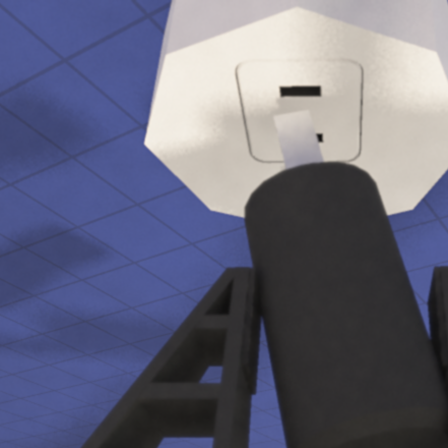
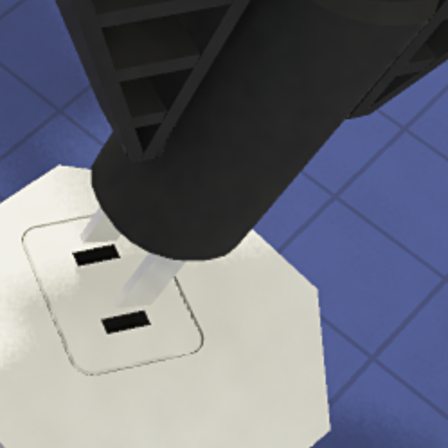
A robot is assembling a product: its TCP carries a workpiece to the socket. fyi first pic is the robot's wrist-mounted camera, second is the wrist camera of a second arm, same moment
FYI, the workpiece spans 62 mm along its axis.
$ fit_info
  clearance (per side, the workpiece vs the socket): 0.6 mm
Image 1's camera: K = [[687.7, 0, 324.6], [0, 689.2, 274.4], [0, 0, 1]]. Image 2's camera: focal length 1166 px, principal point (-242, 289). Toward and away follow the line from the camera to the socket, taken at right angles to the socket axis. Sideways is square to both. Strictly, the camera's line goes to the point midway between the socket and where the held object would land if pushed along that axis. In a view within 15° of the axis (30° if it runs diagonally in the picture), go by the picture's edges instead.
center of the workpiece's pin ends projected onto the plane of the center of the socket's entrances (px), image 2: (103, 290)
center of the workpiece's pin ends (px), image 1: (293, 140)

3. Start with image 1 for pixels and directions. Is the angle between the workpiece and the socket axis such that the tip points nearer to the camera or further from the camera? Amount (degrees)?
further, 7°

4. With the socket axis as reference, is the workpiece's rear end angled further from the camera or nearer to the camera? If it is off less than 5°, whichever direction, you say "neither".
nearer
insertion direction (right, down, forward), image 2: [-0.02, 0.49, 0.87]
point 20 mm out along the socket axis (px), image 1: (299, 202)
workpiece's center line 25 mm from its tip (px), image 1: (321, 246)
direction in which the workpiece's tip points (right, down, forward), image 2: [-0.21, 0.60, 0.77]
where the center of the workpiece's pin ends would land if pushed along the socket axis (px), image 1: (294, 116)
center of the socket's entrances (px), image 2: (110, 288)
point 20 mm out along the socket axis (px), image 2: (149, 221)

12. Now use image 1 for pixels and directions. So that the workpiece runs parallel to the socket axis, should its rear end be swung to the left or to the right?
left

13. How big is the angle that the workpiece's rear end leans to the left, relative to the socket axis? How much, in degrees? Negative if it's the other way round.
-12
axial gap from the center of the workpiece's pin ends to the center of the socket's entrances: 6.0 mm

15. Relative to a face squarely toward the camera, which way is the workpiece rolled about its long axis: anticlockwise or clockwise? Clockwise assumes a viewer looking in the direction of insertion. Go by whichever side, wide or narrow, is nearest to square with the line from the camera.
clockwise
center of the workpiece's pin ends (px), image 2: (113, 271)
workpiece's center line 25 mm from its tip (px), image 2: (193, 162)
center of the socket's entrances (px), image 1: (302, 115)

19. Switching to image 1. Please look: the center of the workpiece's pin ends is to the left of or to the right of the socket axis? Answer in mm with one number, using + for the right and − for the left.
-1.4

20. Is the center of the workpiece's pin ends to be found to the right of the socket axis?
no

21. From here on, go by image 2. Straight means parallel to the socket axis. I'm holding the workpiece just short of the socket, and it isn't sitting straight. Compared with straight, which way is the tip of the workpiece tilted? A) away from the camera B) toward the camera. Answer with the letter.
B

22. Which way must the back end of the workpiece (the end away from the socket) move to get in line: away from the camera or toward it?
Toward it
